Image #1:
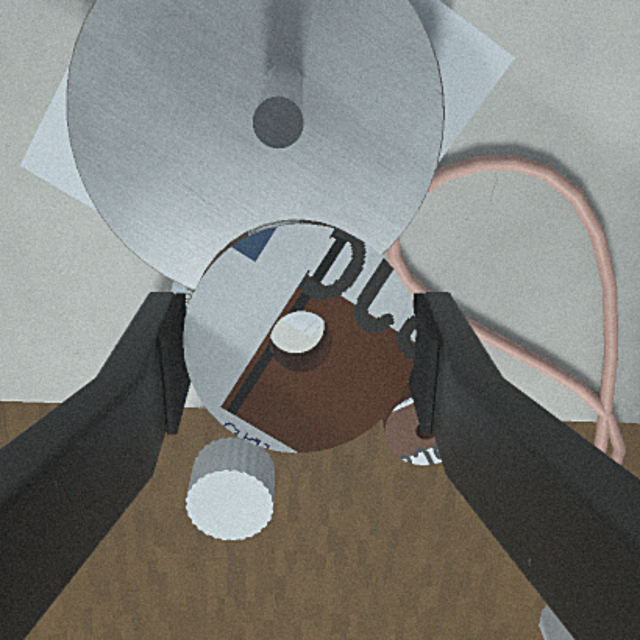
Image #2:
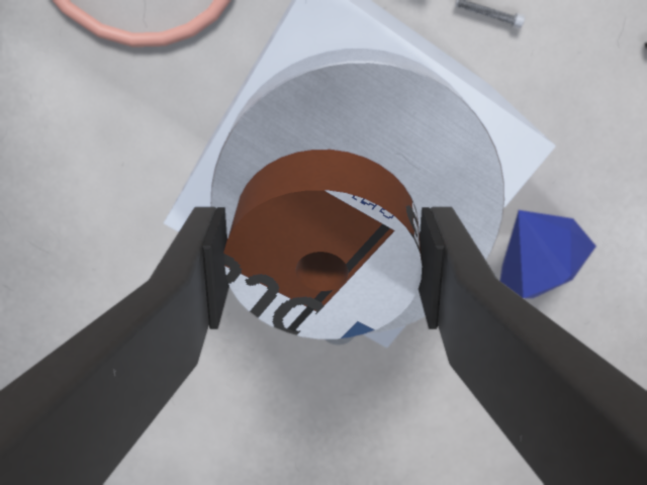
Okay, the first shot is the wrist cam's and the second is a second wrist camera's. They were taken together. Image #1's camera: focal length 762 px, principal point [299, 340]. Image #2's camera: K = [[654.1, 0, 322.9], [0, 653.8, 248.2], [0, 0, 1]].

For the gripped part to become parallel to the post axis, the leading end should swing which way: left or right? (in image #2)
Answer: Left
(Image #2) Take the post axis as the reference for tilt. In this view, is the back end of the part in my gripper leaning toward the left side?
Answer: Yes
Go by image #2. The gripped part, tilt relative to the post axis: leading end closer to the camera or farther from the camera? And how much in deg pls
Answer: 14 degrees closer
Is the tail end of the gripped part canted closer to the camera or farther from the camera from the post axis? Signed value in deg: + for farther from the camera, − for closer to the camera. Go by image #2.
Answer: 14
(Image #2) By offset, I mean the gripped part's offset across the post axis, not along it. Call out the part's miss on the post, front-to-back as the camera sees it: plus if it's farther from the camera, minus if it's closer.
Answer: -33.6 mm
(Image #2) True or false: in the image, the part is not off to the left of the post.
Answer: False
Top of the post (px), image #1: [278, 122]
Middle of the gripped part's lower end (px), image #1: [296, 325]
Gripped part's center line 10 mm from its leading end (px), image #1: [299, 337]
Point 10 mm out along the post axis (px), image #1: [276, 133]
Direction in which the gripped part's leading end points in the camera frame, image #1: [-0.06, -0.21, 0.98]
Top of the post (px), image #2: [338, 329]
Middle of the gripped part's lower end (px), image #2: [326, 227]
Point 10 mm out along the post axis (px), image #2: [339, 353]
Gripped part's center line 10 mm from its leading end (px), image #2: [323, 258]
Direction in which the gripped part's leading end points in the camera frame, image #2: [0.06, -0.64, 0.77]
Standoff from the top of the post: 12.5 mm
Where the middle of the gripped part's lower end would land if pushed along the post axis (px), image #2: [326, 204]
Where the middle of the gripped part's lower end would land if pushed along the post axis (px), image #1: [296, 298]
